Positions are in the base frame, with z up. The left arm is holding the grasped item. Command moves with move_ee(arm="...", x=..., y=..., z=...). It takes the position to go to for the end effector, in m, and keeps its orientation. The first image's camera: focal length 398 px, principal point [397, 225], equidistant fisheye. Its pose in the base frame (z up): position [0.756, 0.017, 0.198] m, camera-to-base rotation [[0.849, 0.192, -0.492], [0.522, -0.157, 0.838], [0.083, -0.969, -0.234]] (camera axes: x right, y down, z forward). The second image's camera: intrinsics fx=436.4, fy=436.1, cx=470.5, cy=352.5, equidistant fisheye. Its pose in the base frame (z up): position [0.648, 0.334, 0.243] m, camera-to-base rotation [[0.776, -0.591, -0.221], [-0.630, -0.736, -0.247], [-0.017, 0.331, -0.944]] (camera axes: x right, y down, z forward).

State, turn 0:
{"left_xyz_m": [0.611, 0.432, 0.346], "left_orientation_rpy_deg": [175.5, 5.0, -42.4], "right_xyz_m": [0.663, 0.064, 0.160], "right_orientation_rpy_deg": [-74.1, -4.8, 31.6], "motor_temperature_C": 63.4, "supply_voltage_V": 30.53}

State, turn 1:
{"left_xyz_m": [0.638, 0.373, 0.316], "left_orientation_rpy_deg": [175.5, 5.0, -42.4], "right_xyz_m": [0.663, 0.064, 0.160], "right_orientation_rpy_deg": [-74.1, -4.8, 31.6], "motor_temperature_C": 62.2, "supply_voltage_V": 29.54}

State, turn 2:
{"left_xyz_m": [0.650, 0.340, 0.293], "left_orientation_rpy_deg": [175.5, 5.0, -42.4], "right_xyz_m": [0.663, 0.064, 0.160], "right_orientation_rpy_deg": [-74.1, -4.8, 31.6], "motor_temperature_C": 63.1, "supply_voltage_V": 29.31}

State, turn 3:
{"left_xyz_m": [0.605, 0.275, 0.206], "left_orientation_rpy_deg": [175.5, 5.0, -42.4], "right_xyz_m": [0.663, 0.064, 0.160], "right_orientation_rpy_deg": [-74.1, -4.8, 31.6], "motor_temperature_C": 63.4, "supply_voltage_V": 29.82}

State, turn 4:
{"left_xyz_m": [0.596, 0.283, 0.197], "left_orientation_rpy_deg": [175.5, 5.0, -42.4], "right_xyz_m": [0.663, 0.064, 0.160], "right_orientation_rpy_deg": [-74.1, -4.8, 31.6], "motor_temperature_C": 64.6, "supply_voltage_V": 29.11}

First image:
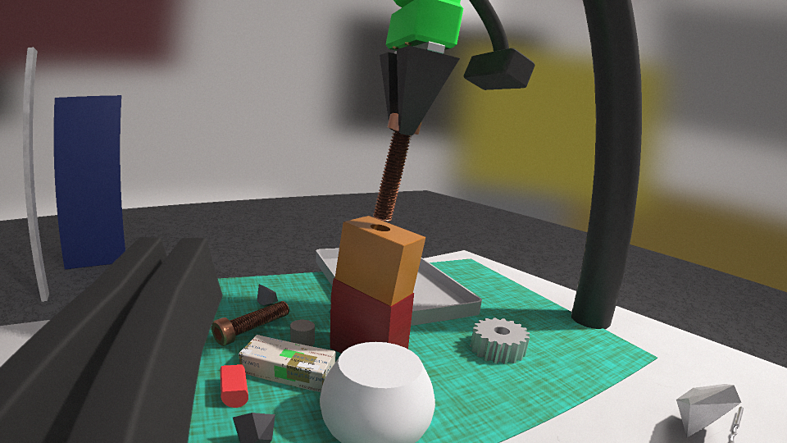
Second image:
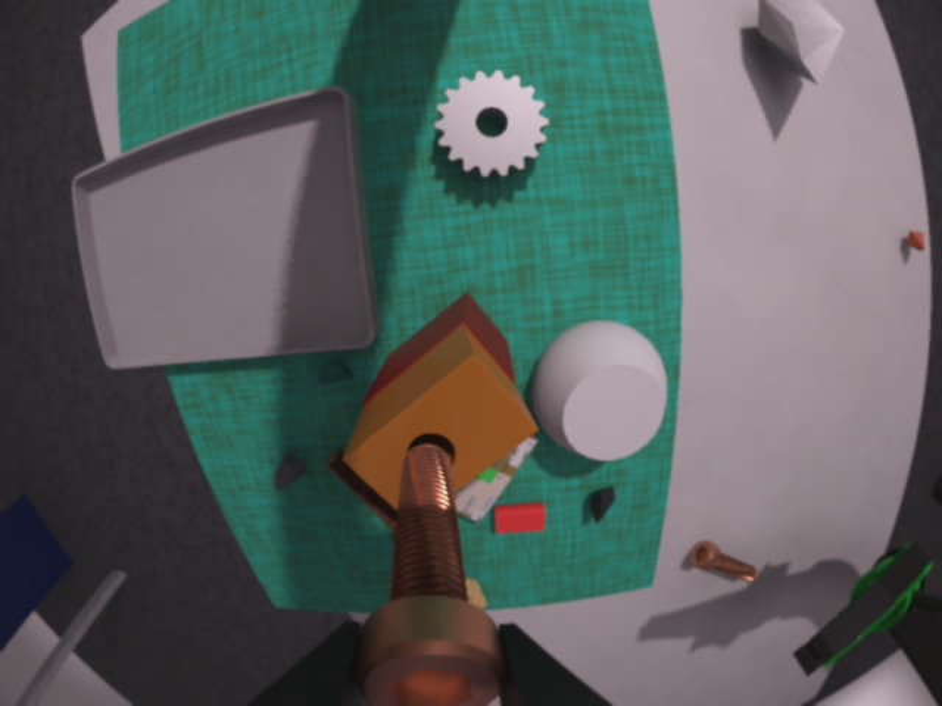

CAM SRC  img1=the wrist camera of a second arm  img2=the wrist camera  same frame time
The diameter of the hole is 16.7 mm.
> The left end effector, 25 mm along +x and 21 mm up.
move_ee(arm="left", x=0.621, y=0.283, z=0.218)
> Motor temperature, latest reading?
64.6 C
